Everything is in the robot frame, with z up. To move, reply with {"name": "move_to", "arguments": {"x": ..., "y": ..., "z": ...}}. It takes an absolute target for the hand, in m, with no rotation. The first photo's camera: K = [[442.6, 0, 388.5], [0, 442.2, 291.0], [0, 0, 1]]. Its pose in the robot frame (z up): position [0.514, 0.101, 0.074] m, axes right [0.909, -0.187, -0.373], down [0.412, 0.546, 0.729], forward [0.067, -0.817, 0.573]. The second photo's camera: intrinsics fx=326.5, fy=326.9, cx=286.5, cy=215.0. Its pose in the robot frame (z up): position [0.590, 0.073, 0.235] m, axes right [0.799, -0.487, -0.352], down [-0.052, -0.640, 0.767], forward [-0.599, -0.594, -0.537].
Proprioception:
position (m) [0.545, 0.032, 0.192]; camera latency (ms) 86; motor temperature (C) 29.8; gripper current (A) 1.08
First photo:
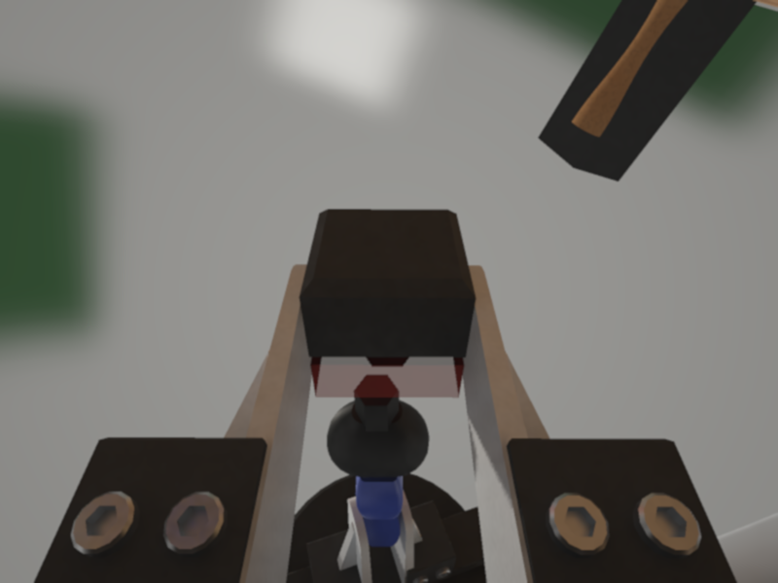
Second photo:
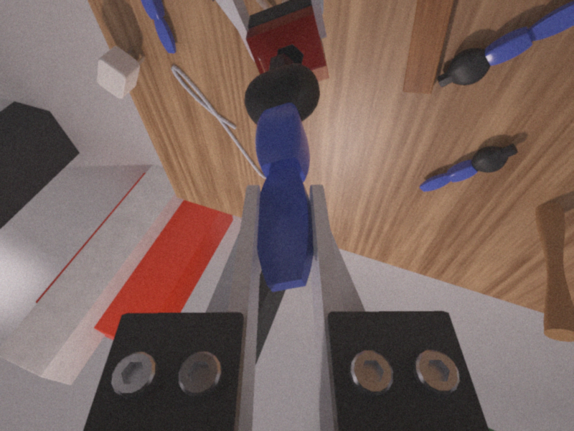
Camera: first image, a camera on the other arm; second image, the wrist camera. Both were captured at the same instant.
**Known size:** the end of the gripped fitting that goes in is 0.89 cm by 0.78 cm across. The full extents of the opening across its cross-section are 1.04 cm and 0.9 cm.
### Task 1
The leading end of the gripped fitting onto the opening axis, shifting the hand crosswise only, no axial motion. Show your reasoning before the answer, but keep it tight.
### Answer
Now at [0.545, 0.032, 0.192]
Move by [0.001, -0.003, -0.001]
x: 0.545 + 0.001 = 0.546
y: 0.032 - 0.003 = 0.029
z: 0.192 - 0.001 = 0.191
So: {"name": "move_to", "arguments": {"x": 0.546, "y": 0.029, "z": 0.191}}
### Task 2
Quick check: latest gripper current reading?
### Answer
1.08 A
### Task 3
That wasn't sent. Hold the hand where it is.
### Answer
{"name": "move_to", "arguments": {"x": 0.545, "y": 0.032, "z": 0.192}}
